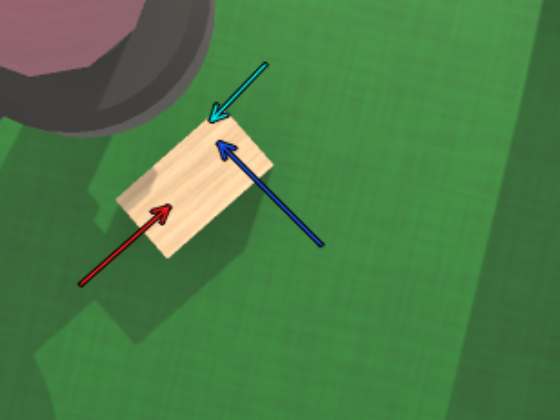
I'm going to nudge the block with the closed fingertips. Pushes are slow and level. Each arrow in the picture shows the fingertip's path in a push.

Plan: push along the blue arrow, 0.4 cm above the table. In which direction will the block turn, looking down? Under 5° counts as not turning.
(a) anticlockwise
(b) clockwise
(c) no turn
a
